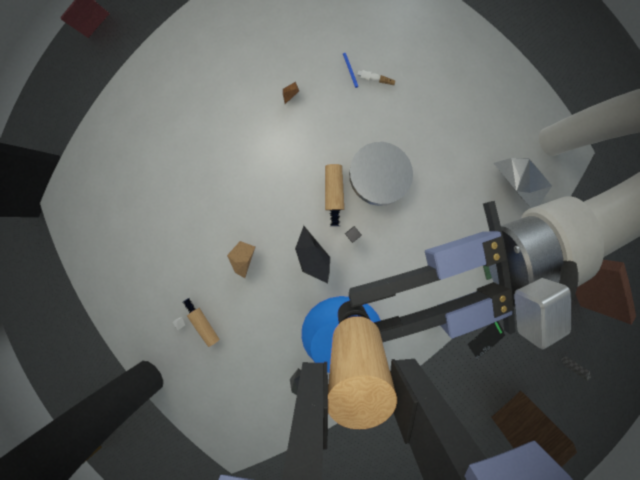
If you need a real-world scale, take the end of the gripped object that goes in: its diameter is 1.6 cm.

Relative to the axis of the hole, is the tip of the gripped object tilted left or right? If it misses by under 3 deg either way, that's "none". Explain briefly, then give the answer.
Tip at (355, 325)
50 mm back along its center line: (358, 360)
If it were straight, that would be at (367, 360)
The difference has a component of 8.2 px left
At about 2.16 px/mm, that's 8.2 / 2.16 = 3.8 mm
Its back end leans asin(3.8 / 50) = 4° that way, so its tip points right
So: Right

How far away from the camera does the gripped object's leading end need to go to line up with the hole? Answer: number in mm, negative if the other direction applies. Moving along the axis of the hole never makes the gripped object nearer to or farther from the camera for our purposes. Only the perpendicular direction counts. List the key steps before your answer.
Tip at (355, 325), hole at (355, 325)
Gap along the axis ≈ 0.8 mm
Pushed straight in, it lands at (355, 325)
Its miss has a component of 0.0 px closer to the camera
Scale that way ≈ 1.42 px/mm
Offset = 0.0 / 1.42 = 0.0 mm
So: 0.0

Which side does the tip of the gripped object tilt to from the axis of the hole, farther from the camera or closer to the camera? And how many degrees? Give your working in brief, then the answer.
If it were straight, the gripped object would be seen about 21° from end-on
It's seen about 19° from end-on
Its back end leans 21 - 19 = 2° closer to the camera, so its tip points farther from the camera
So: Farther, 2 deg

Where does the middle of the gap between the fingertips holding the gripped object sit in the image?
(358, 380)

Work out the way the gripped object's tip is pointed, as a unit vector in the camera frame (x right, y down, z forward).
[0.10, -0.01, 0.99]

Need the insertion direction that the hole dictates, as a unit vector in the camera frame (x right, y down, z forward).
[0.02, -0.02, 1.00]

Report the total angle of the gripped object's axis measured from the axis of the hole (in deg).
5 deg
